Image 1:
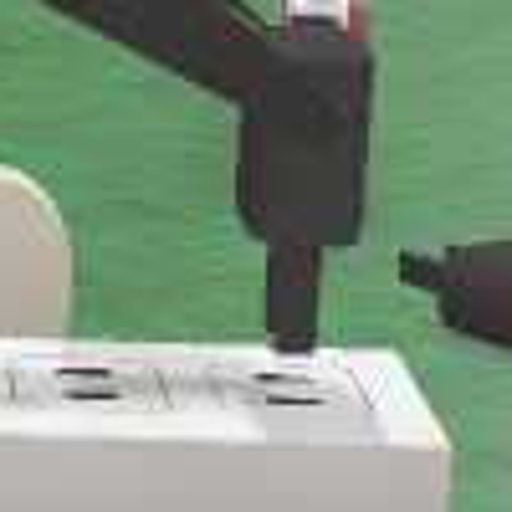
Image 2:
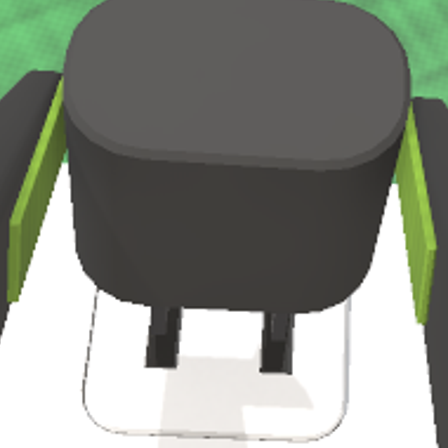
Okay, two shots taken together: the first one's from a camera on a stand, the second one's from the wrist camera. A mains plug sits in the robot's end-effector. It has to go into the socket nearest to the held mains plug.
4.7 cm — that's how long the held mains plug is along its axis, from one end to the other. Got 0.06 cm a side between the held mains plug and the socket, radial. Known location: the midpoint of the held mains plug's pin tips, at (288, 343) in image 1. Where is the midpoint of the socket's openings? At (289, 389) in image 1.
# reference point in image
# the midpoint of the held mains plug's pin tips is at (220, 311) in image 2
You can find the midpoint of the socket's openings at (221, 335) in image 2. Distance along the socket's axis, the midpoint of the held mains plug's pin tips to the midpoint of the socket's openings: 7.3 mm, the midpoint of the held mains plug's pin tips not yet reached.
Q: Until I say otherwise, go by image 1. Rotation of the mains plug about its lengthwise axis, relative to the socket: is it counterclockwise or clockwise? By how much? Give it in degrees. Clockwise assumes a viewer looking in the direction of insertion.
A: 0.0 deg
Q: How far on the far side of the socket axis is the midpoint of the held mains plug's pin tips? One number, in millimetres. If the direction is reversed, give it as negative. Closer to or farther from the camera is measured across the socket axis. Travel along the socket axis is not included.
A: 0.2
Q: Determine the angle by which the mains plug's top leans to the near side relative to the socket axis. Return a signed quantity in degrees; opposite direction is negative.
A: 0.3
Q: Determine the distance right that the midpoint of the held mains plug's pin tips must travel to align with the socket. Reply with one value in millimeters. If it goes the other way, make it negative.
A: 0.6
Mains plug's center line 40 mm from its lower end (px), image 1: (306, 84)
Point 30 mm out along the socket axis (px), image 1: (301, 198)
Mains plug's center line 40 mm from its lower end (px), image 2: (236, 113)
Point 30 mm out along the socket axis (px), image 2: (230, 205)
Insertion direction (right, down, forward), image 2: [-0.13, 0.63, 0.77]
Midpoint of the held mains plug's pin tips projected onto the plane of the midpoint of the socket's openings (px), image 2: (218, 339)
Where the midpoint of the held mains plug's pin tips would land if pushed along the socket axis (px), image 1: (285, 389)
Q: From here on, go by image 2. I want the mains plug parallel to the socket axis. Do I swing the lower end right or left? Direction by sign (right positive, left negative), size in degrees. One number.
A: 0.4
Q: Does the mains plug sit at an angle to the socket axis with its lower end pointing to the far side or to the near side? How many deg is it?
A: Near side, 0.2 deg
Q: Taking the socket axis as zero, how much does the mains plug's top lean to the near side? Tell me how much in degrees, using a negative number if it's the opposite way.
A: -0.2
